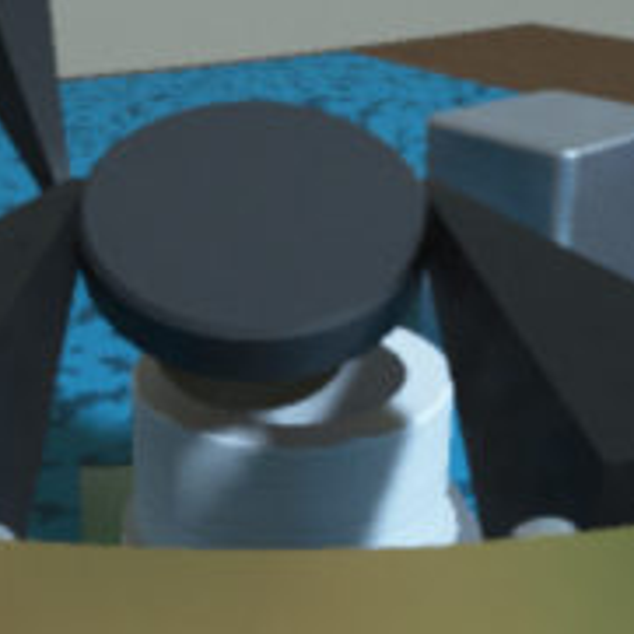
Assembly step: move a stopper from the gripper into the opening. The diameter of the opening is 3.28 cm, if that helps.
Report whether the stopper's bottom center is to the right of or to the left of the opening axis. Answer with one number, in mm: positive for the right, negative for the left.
-5.8
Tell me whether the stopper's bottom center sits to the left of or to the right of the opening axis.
left
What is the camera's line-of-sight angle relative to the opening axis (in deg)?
64°
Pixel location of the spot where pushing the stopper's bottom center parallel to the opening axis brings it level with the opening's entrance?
(250, 380)
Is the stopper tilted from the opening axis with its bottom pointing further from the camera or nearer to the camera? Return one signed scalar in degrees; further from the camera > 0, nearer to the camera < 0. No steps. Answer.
+25
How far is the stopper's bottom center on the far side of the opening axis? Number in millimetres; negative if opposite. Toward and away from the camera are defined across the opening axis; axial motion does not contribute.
-3.3
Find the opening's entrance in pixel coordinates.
(292, 370)
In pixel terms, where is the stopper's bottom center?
(250, 335)
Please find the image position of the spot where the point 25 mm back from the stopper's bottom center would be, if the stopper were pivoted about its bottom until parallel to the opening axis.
(251, 165)
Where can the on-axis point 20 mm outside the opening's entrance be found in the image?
(293, 242)
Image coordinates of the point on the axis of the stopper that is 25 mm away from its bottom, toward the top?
(254, 205)
